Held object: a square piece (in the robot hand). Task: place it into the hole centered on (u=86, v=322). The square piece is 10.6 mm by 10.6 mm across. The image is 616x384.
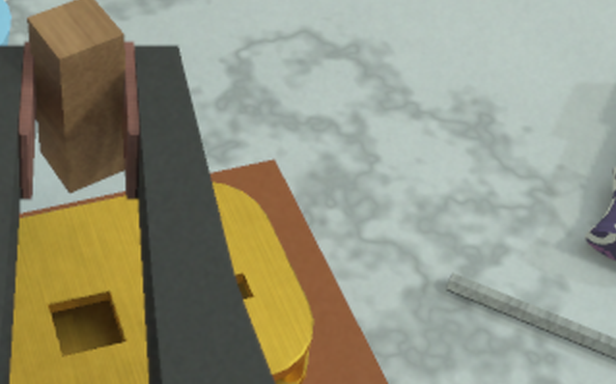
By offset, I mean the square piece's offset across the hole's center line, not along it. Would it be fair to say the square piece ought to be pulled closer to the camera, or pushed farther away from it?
pulled

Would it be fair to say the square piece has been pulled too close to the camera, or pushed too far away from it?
pushed

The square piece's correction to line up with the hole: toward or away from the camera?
Toward

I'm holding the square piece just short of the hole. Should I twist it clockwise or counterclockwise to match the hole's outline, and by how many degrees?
Clockwise, 14 degrees.

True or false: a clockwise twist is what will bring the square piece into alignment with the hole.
True

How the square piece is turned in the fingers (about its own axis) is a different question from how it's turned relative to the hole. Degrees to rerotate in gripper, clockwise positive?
+28°

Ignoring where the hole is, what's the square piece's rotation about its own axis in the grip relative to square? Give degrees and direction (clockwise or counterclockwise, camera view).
28° counterclockwise

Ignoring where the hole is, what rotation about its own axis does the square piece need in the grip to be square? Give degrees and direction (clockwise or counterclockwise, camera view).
28° clockwise

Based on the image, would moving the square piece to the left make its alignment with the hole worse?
No
